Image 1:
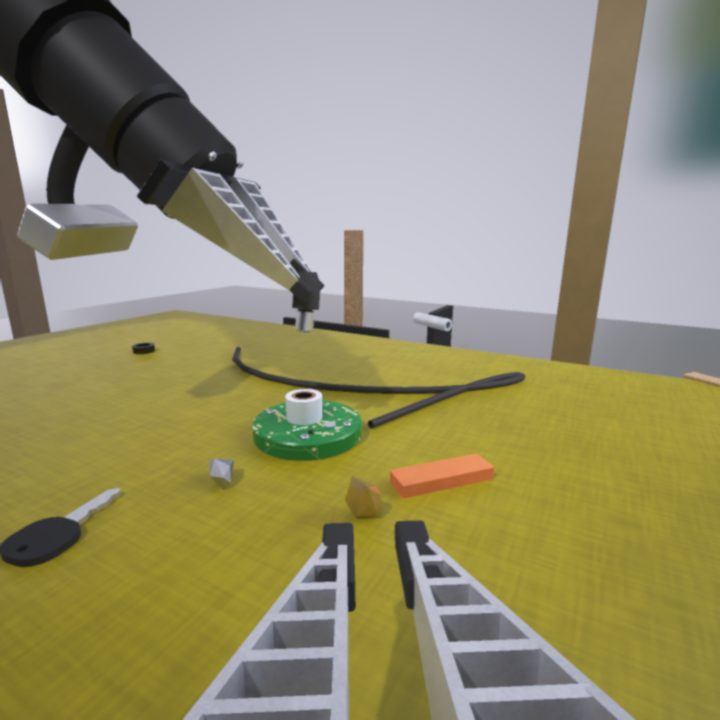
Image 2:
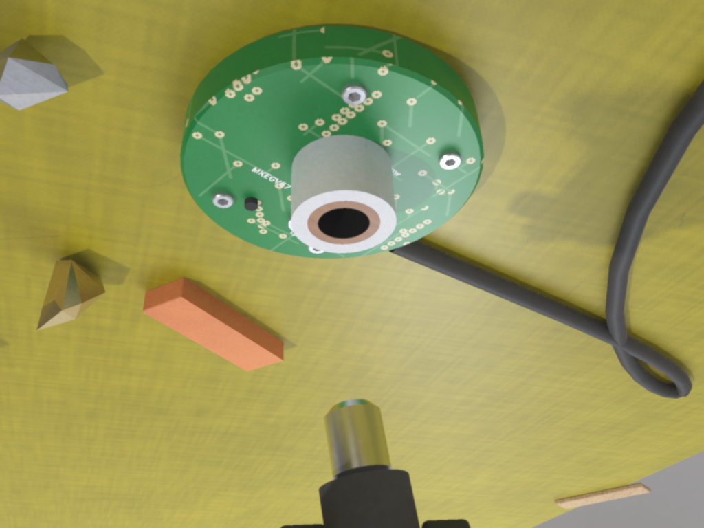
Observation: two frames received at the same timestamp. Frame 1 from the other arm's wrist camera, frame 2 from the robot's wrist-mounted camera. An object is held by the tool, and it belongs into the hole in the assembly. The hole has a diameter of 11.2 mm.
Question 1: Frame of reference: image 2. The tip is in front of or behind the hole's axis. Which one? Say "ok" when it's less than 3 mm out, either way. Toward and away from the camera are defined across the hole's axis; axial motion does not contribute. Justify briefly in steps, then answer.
Image 2: tip at [350, 406], hole at [343, 223]
Image 1: tip at [304, 332], hole at [303, 395]
Let g be the gap along the axis, d the offset away from image 2's camera, and s the offset to the right in image 2
s ≈ 0.0 mm
In image 2 it looks 33.6 mm out along the axis: 0.81 g + 0.59 d = 33.6
In image 1 it looks 1.3 mm across the axis (right is positive): 0.96 d + 0.28 s = 1.3
Solving: g = 40.5 mm, d = 1.4 mm
So: ok
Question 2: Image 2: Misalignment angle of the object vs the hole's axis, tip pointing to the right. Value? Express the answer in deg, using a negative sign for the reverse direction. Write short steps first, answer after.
Tip at [350, 406]
20 mm back along its center line: [370, 518]
If it were straight, that would be at [354, 518]
The difference has a component of 15.3 px to the right
At about 5.89 px/mm, that's 15.3 / 5.89 = 2.6 mm
Its tail end leans asin(2.6 / 20) = 7° that way, so its tip points to the left
So: -7
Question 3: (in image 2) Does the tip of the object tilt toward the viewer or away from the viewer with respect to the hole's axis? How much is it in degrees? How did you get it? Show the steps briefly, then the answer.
If it were straight, the object would be seen about 68° from end-on
It's seen about 72° from end-on
Its tail end leans 72 - 68 = 4° away from the viewer, so its tip points toward the viewer
So: Toward, 4 degrees
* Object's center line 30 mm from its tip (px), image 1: [307, 281]
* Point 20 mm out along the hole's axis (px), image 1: [302, 364]
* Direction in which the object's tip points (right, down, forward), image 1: [-0.09, 0.98, 0.17]
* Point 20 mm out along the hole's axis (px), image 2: [346, 304]
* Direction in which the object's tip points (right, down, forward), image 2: [-0.17, -0.86, 0.49]
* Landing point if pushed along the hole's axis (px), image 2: [344, 227]
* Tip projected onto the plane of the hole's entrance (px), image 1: [305, 395]
